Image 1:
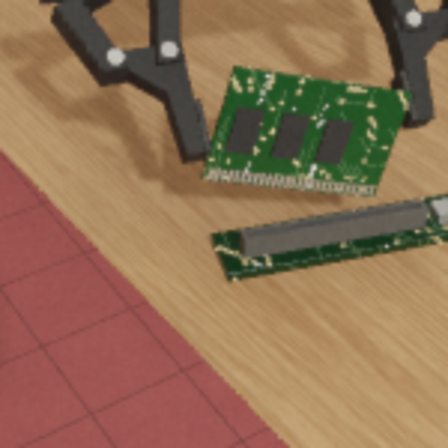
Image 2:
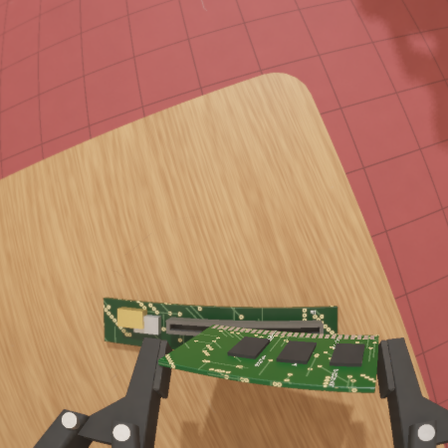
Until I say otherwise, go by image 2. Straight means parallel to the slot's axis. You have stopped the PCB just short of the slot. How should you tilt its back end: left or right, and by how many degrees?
Right, 17°

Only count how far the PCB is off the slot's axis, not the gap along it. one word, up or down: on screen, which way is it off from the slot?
up

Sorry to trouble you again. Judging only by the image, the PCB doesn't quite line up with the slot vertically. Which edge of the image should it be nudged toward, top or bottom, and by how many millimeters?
Bottom, 3.0 mm

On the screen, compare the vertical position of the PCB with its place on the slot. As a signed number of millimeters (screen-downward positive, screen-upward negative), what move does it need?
+3.0 mm

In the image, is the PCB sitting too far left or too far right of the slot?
Right

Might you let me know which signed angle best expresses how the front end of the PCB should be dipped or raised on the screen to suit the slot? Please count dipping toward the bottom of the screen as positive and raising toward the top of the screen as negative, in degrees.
+8°
